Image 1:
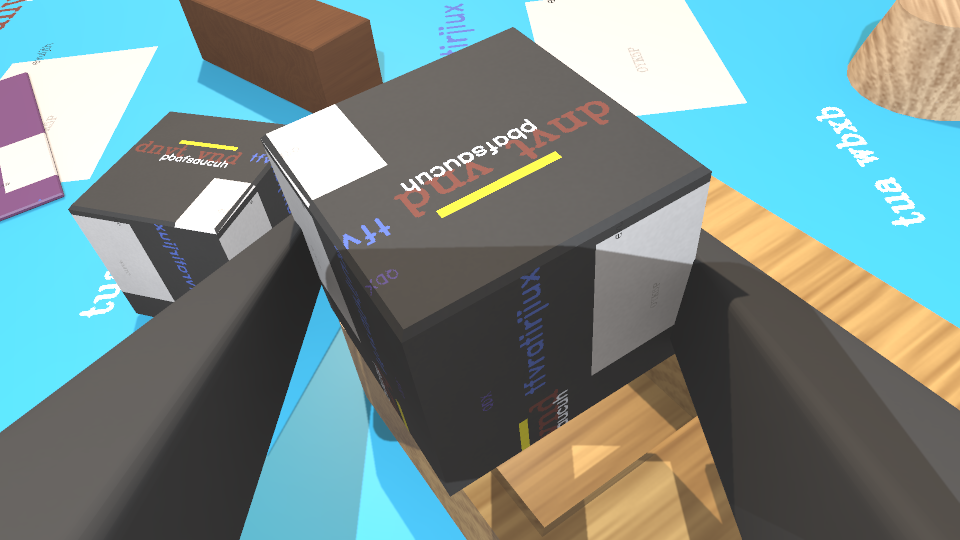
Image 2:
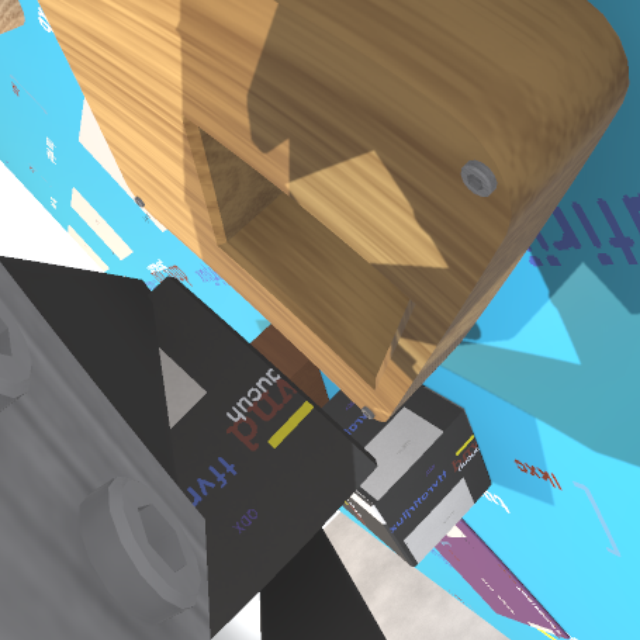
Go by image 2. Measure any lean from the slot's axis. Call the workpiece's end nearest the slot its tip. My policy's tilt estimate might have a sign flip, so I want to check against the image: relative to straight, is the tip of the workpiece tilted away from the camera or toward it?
The tip is tilted away from the camera.
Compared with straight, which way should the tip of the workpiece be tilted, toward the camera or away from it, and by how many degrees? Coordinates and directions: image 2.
Toward the camera, 3.3°
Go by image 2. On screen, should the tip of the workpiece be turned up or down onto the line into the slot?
down
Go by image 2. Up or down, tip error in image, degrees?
Up 1.7°
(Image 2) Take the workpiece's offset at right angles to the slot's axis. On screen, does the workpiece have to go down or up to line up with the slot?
Up
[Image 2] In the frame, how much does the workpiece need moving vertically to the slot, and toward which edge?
16.2 mm, toward the top edge
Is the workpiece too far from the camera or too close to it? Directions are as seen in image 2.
Too close to the camera, by 4.1 mm.
